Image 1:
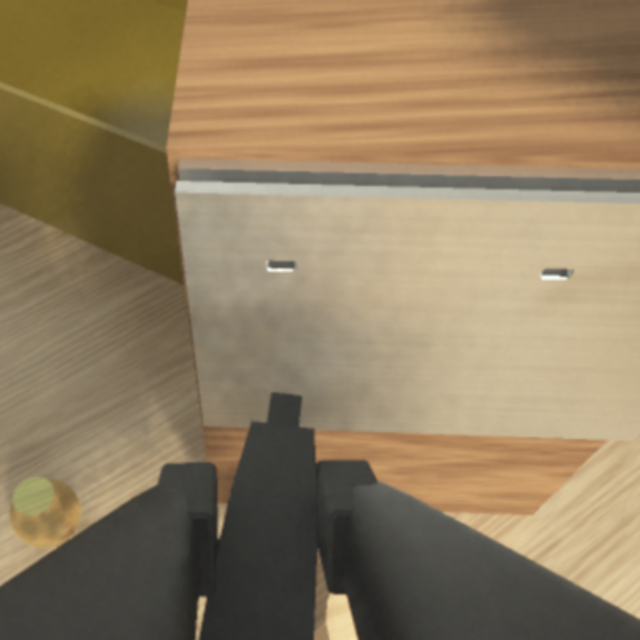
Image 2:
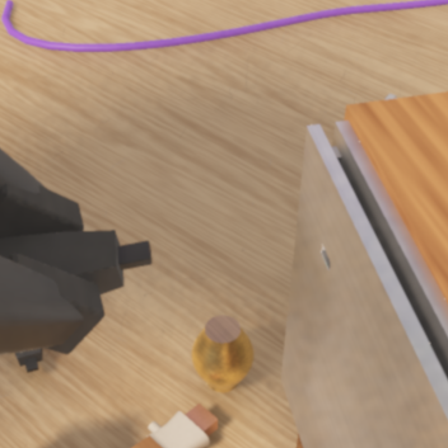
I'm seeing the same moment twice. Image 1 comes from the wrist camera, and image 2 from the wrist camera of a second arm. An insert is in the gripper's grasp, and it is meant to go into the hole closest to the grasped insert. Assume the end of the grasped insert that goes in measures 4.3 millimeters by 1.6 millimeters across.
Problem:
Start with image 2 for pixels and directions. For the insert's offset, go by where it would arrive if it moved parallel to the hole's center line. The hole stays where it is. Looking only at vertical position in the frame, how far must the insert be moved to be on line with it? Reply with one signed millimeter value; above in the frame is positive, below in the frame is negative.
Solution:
-5.1 mm

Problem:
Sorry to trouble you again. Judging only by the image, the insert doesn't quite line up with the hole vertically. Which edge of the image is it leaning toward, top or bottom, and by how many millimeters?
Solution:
Top, 5.1 mm

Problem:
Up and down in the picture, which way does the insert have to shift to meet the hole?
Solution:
Down

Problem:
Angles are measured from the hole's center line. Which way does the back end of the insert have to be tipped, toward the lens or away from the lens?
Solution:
Toward the lens

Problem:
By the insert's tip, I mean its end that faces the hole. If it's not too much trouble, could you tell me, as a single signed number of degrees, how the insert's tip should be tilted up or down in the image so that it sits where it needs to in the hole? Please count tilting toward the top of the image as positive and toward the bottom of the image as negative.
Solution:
-2°

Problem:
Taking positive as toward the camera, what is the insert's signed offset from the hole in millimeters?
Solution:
+6.4 mm

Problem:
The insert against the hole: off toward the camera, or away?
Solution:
toward the camera

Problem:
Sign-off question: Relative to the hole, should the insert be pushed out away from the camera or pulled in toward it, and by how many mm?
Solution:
Out away from the camera, 6.4 mm
